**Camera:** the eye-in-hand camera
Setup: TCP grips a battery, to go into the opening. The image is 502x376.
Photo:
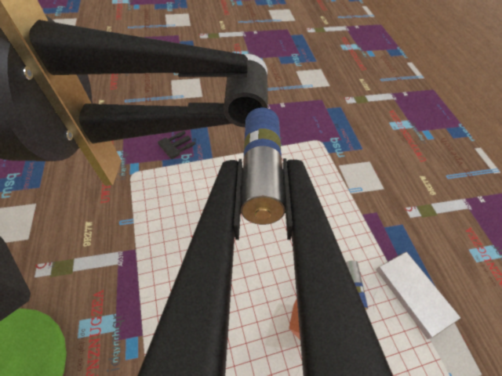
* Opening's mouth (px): [245, 111]
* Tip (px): [262, 122]
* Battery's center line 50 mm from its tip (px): [262, 211]
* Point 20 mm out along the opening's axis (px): [244, 144]
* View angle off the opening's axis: 40°
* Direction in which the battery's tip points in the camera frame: [0.02, -0.71, 0.70]
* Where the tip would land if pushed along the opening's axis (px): [262, 114]

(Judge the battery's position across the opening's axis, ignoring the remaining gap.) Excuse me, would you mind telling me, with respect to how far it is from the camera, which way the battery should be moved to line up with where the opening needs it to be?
Nearer the camera

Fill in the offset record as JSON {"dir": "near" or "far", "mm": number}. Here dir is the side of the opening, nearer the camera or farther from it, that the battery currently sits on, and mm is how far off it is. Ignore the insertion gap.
{"dir": "far", "mm": 1.9}

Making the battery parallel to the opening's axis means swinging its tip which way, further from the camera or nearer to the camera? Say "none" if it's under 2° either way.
Nearer

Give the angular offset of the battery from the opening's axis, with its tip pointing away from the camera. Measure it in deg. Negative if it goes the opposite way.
9
